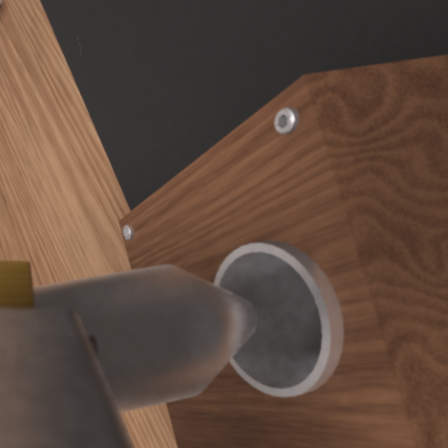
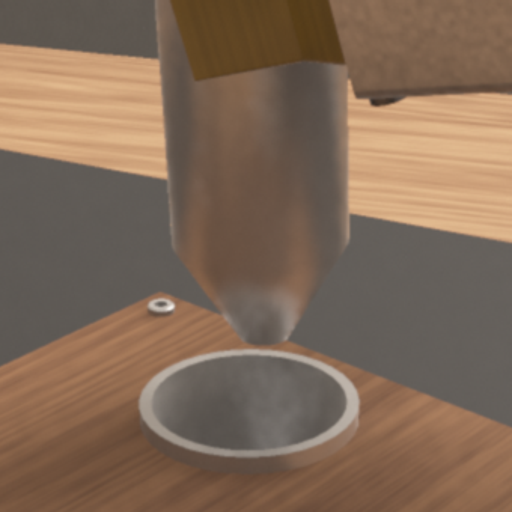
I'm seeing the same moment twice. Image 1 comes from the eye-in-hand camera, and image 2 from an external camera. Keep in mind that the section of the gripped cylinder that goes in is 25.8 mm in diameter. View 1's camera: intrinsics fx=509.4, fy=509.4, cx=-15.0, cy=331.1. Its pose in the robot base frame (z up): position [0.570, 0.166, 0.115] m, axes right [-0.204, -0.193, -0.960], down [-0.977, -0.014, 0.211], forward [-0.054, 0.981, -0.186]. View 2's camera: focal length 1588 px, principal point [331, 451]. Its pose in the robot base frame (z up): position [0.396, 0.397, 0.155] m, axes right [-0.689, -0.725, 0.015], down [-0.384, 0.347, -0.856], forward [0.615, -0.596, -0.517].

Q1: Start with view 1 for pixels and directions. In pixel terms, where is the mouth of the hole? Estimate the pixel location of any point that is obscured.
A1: [262, 320]

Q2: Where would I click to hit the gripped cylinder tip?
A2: [243, 317]

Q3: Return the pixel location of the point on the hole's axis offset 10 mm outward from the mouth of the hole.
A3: [221, 330]

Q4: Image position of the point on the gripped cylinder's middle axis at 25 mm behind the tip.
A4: [127, 339]

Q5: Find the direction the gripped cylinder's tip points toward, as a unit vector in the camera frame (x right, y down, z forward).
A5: [0.97, -0.18, 0.18]

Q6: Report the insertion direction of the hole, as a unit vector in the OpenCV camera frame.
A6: [0.96, -0.21, 0.19]

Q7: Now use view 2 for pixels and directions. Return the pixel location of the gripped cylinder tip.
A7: [264, 334]

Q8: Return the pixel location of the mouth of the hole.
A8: [249, 400]

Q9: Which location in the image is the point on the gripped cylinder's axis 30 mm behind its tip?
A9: [256, 142]

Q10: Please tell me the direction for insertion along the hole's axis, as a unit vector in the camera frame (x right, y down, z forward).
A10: [-0.02, 0.86, 0.52]

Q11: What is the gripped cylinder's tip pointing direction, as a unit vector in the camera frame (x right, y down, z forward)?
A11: [0.01, 0.86, 0.50]

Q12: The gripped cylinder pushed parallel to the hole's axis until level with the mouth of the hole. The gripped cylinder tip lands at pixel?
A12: [264, 383]

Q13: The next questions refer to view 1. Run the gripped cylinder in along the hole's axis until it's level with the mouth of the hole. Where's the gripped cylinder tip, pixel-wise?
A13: [279, 308]

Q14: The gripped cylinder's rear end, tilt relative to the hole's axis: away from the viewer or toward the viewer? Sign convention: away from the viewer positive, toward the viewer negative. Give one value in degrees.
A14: 0

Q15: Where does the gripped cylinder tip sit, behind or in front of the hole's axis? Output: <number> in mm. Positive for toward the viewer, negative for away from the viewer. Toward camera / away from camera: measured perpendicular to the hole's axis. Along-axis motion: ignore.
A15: 5.6

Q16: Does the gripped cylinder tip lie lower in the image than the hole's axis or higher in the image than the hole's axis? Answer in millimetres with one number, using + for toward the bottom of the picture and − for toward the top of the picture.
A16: -1.6

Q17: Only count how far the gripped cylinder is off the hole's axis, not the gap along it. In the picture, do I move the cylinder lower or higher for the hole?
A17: Move it lower in the picture.

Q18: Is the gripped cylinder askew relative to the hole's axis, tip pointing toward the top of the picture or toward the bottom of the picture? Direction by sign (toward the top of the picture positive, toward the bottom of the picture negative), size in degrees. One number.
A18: -2
